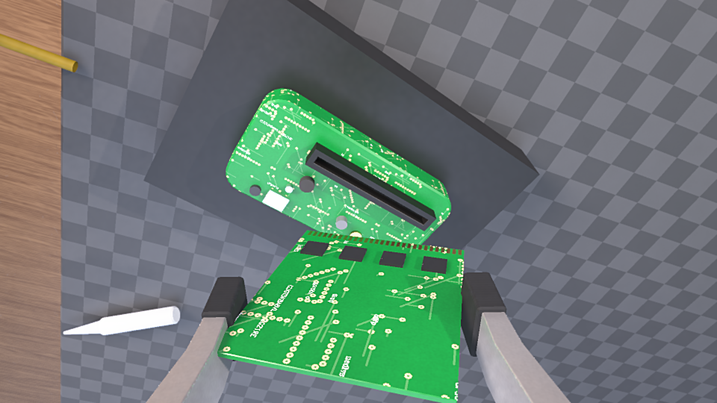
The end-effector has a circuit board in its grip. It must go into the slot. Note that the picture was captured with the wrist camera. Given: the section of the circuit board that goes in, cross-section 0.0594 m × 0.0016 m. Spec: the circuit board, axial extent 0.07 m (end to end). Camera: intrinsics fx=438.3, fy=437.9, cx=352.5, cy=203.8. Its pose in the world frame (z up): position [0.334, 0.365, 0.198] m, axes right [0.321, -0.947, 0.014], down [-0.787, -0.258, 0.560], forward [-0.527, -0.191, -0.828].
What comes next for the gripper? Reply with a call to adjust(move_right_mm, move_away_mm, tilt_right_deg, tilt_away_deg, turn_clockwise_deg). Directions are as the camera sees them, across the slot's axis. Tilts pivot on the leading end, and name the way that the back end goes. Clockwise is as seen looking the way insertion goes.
adjust(-1.5, 4.0, 14, 13, 35)
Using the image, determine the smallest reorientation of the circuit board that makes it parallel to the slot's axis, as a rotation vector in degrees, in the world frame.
[18, -6, 0]
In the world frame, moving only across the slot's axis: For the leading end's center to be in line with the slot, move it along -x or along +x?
-x
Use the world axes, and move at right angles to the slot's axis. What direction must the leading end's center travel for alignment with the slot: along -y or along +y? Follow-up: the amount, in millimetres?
0.3 mm -y
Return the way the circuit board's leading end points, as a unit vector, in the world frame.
[-0.10, -0.31, -0.95]
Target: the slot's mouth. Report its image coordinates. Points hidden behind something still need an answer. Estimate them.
(373, 192)
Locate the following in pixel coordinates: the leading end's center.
(382, 241)
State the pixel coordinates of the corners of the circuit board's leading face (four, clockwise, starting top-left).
(309, 230), (461, 249), (461, 253), (309, 233)
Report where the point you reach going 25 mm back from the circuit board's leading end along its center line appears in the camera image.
(367, 276)
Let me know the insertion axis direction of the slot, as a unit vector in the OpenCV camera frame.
[-0.01, -0.56, 0.83]
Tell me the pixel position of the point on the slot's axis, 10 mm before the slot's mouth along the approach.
(374, 205)
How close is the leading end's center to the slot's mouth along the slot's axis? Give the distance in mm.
40.3 mm
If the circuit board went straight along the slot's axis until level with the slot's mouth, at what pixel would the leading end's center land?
(376, 185)
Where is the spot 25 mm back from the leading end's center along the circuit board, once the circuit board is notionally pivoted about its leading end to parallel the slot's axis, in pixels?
(387, 289)
